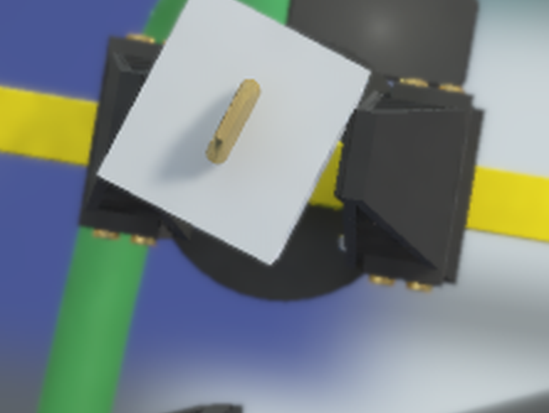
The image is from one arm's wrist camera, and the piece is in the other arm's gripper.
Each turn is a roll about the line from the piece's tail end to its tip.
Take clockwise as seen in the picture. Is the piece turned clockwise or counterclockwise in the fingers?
clockwise
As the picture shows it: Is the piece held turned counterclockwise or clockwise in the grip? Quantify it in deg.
clockwise, 18°
